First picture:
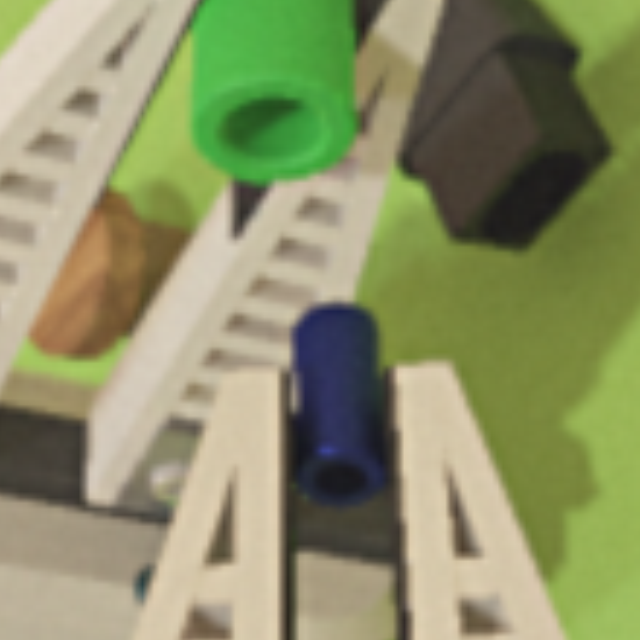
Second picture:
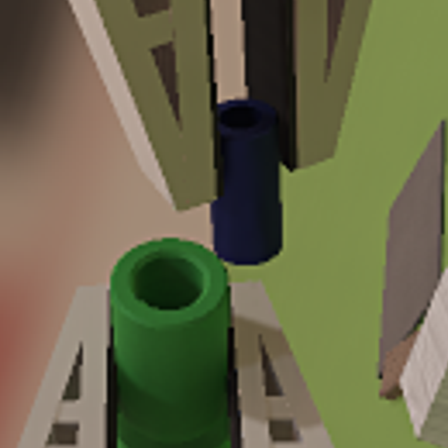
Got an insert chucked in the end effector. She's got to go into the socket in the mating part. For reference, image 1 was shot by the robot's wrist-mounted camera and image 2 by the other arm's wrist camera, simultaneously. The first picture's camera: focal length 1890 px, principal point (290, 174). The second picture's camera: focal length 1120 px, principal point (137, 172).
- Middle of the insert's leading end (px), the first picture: (335, 331)
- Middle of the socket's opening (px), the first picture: (273, 134)
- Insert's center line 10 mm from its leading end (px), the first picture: (339, 433)
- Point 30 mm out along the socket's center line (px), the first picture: (276, 483)
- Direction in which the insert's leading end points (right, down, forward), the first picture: [-0.01, -0.67, 0.74]
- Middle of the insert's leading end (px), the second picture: (247, 243)
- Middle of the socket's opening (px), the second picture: (169, 279)
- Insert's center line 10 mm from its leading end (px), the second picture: (242, 156)
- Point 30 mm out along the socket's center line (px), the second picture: (163, 54)
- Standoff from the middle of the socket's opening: 12.1 mm
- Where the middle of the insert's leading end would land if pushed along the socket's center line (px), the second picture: (244, 324)
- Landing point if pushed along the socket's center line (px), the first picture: (331, 204)

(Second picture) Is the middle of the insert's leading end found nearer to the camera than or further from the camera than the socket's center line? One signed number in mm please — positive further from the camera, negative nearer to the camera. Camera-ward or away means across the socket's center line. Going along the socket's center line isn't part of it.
-5.8

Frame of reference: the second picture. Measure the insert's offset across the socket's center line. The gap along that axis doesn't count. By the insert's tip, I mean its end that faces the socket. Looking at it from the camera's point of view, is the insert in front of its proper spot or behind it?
front

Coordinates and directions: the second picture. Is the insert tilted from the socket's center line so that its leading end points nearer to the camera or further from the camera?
Nearer

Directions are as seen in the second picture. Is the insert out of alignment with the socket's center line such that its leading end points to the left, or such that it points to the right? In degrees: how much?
4° right

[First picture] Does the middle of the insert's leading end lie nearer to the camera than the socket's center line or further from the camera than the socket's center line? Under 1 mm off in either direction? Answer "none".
Further
